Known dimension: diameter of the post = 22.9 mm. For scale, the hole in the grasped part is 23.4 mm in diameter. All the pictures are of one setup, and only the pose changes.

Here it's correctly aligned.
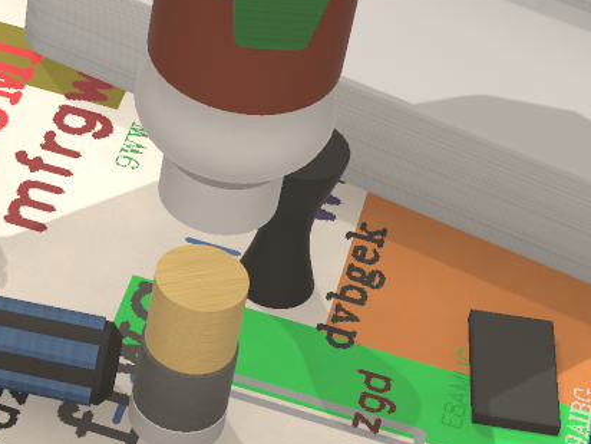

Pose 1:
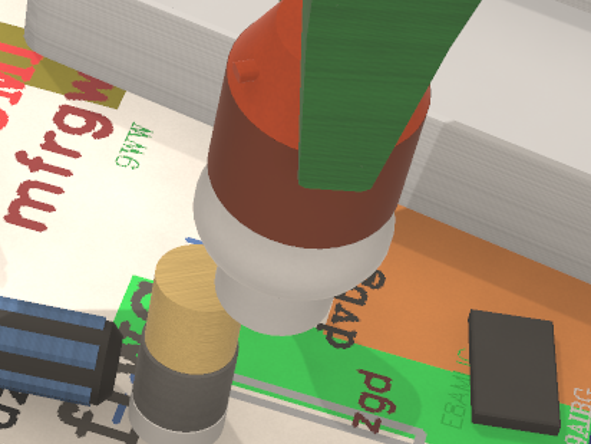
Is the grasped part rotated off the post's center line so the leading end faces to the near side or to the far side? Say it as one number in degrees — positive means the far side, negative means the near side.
8
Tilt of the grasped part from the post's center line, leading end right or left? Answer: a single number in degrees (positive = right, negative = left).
-1
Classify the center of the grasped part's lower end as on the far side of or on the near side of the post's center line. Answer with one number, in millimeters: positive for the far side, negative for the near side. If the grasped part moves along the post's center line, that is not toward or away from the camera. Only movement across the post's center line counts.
-5.9
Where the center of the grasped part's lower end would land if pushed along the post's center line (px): [268, 309]
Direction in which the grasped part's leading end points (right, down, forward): [-0.04, 0.65, 0.76]

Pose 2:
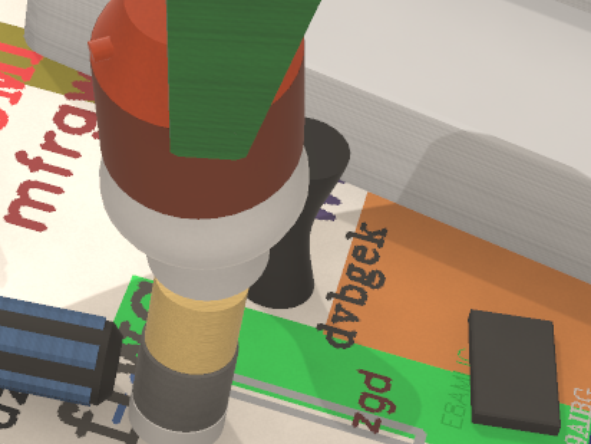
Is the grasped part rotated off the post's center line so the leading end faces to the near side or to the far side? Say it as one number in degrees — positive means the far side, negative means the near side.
13
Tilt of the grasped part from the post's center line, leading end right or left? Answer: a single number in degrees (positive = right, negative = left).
8
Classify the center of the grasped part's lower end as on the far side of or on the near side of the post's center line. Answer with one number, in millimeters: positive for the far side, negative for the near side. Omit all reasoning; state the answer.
-17.3
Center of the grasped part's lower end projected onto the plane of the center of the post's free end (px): [192, 328]
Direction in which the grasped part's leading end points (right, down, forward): [0.13, 0.60, 0.79]

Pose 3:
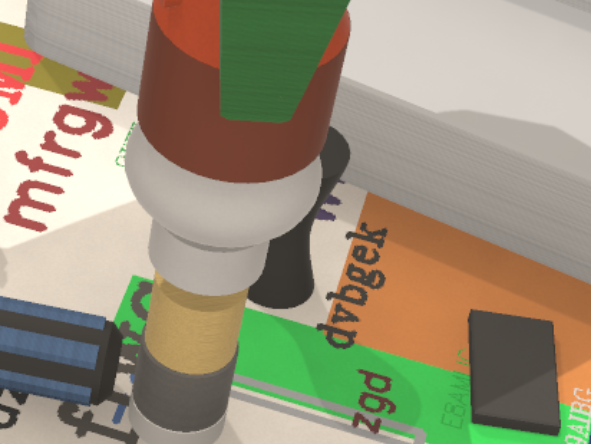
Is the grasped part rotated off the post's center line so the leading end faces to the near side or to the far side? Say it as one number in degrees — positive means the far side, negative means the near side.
0
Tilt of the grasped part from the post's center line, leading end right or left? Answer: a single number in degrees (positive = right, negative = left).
0
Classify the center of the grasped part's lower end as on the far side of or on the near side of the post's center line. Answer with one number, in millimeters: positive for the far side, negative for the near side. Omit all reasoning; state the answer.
0.0
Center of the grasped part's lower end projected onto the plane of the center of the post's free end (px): [201, 277]
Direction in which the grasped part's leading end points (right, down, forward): [-0.05, 0.75, 0.66]

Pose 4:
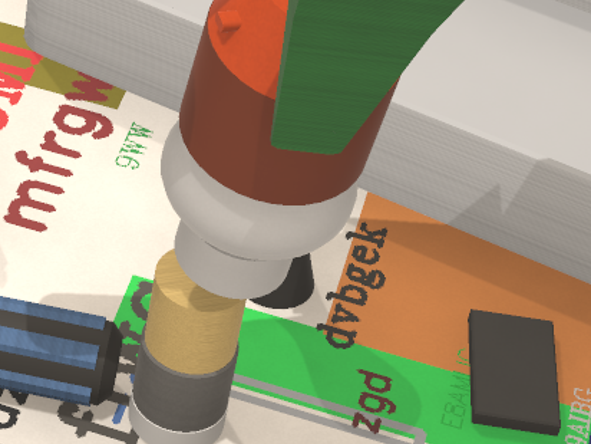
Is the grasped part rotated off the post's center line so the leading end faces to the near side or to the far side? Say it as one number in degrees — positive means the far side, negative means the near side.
5
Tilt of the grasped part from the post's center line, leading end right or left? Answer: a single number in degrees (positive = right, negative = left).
-5
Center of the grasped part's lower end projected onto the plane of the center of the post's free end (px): [226, 279]
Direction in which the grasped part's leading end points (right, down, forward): [-0.12, 0.67, 0.74]

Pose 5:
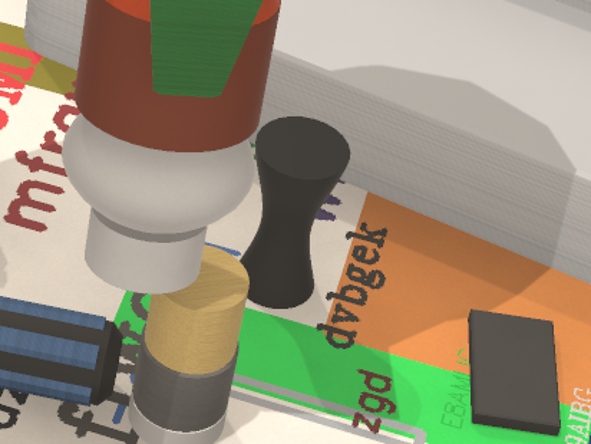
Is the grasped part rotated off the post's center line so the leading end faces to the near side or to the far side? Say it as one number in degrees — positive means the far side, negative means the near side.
-12
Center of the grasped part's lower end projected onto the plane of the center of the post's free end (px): [140, 270]
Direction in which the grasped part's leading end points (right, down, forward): [-0.09, 0.87, 0.49]

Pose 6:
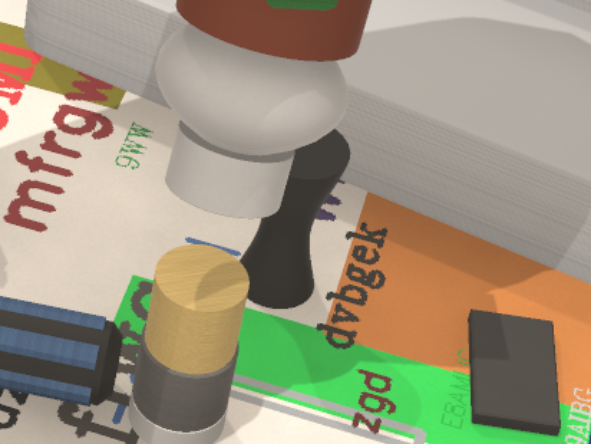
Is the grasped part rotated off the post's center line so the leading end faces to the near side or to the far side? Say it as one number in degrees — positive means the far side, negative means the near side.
-20
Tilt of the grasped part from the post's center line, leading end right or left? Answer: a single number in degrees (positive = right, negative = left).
-4
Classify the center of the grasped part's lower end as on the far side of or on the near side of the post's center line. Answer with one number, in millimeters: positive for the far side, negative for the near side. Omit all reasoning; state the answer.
8.5
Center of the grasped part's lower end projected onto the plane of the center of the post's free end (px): [210, 254]
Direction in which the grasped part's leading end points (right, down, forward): [-0.19, 0.90, 0.38]

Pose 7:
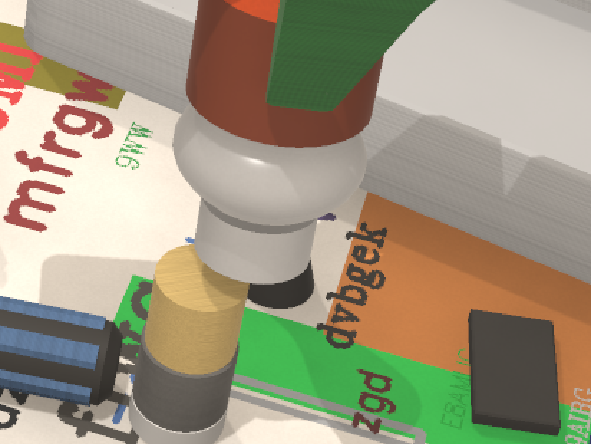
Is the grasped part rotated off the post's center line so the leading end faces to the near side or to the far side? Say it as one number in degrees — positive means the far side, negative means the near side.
-9
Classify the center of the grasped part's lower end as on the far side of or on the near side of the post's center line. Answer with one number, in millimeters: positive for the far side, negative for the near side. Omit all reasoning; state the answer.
6.8
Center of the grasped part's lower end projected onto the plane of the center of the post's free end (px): [248, 266]
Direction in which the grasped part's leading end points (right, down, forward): [-0.07, 0.84, 0.53]
